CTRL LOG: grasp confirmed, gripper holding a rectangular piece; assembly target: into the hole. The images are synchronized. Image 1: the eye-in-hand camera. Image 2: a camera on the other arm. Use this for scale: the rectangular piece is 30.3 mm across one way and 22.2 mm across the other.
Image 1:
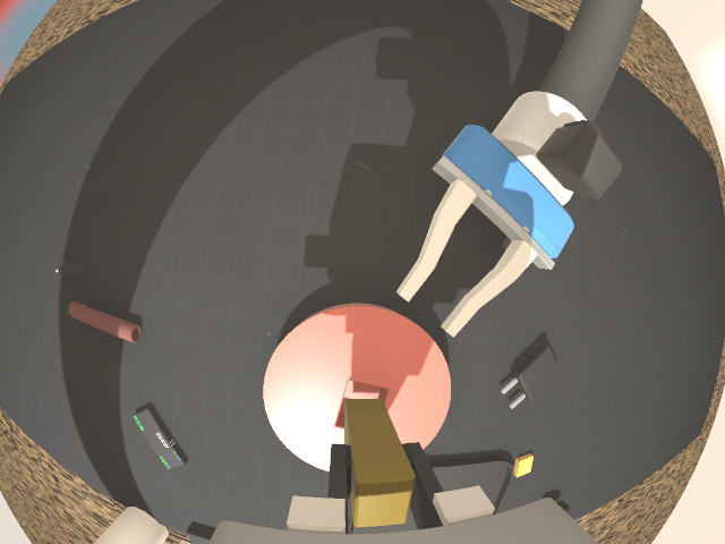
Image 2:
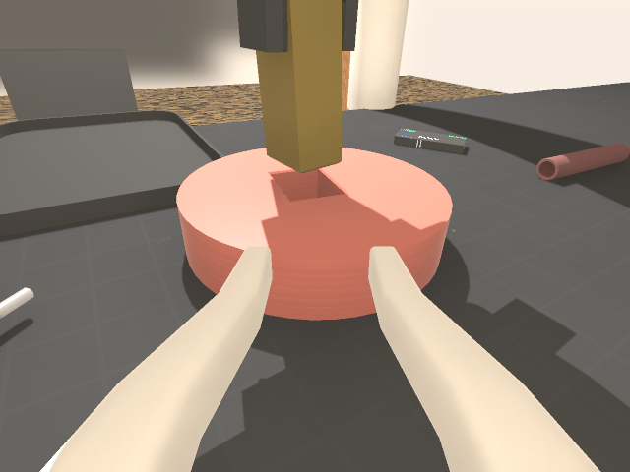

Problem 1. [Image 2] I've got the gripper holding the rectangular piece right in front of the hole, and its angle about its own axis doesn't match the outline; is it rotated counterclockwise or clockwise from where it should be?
It's rotated 13° counterclockwise from where it should be.
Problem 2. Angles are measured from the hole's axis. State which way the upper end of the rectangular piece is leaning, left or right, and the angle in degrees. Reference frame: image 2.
Left, 4 degrees
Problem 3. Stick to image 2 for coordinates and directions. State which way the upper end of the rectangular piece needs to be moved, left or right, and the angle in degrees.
Right, 4 degrees
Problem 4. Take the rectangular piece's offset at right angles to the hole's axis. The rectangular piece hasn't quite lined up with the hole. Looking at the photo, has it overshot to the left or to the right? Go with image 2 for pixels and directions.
It has overshot to the left.
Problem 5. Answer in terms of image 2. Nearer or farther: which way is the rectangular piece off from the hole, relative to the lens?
Farther
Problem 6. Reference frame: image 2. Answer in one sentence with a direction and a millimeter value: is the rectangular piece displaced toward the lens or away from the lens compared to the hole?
It is displaced 2.3 mm away from the lens.
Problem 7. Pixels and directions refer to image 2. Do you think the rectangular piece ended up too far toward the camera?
No
